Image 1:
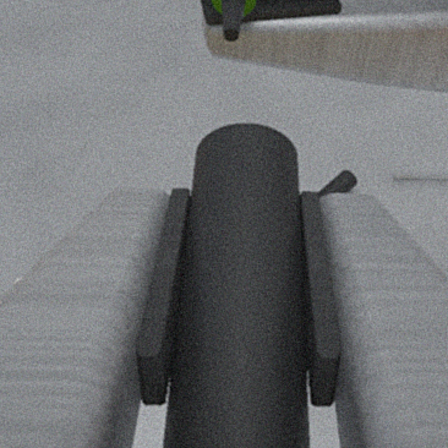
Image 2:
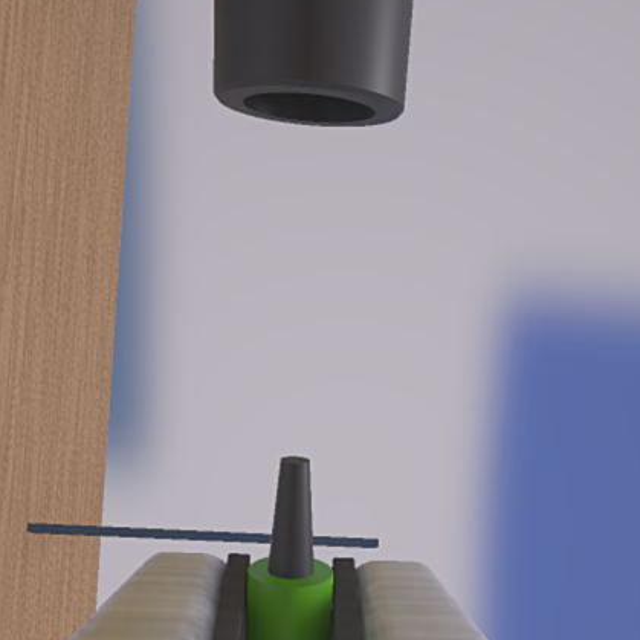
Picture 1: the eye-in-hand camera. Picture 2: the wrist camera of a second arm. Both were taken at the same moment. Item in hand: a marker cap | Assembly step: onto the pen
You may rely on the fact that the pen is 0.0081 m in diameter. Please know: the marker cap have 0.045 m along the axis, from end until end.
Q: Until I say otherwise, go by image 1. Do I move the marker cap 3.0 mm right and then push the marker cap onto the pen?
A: Not yet. That move goes the wrong way. Move the marker cap 3.0 mm left. Then push it straight on.
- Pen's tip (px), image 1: (231, 35)
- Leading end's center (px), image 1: (246, 157)
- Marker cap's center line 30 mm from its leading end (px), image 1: (238, 400)
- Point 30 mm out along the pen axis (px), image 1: (220, 188)
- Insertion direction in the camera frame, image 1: [-0.01, -0.76, 0.65]
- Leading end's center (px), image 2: (309, 108)
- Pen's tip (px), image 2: (295, 459)
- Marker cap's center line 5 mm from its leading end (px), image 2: (313, 21)
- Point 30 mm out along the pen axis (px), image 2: (311, 35)
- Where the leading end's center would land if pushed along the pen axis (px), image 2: (295, 469)
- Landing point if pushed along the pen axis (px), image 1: (250, 35)
